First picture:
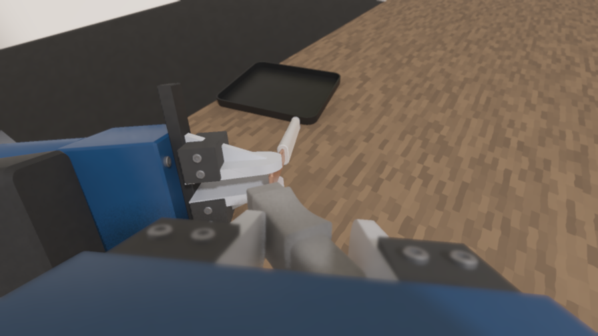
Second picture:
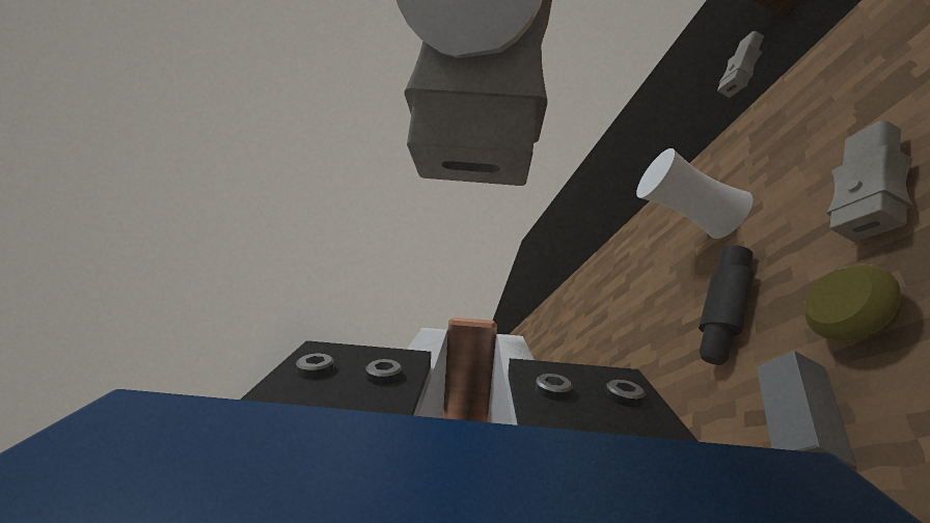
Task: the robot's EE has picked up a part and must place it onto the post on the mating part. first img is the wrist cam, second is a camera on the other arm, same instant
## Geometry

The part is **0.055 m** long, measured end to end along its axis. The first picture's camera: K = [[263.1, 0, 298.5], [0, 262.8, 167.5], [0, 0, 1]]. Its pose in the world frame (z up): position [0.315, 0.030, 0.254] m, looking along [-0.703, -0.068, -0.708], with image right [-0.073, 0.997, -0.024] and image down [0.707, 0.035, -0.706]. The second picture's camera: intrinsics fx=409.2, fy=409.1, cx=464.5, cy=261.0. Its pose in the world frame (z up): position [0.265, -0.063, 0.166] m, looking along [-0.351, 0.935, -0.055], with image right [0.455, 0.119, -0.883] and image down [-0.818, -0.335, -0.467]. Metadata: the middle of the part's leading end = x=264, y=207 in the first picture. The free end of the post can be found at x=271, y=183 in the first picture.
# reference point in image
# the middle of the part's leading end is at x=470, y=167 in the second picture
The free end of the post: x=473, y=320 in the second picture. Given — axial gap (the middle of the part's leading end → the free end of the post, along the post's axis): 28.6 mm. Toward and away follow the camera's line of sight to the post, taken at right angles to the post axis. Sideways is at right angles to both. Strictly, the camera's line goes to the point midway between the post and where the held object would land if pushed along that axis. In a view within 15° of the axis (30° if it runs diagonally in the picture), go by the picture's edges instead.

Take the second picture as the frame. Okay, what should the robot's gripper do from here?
Tilt the part's tail end 32.4° closer to the camera, pivoting on its leading end. Roll it 2.9° counterclockwise, as seen from its tail end. Shift the part 2.5 mm right and 2.5 mm closer to the camera. Then slide it straight on.
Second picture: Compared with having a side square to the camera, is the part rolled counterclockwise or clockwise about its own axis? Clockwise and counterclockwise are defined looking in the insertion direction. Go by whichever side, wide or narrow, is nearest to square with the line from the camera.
clockwise
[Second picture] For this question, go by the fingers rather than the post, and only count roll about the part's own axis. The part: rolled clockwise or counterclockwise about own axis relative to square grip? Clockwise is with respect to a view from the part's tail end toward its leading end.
counterclockwise
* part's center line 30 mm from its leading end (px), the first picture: x=299, y=251
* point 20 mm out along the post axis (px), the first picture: x=263, y=203
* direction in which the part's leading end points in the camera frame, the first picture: [-0.47, -0.32, 0.82]
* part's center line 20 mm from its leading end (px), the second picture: x=481, y=67
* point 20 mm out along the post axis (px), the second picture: x=481, y=219
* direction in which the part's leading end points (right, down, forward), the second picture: [-0.11, 0.97, -0.21]
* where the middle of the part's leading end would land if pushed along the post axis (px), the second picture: x=460, y=313
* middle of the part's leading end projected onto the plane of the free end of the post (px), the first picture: x=275, y=178
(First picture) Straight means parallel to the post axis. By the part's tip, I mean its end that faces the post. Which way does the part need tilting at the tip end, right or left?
Right
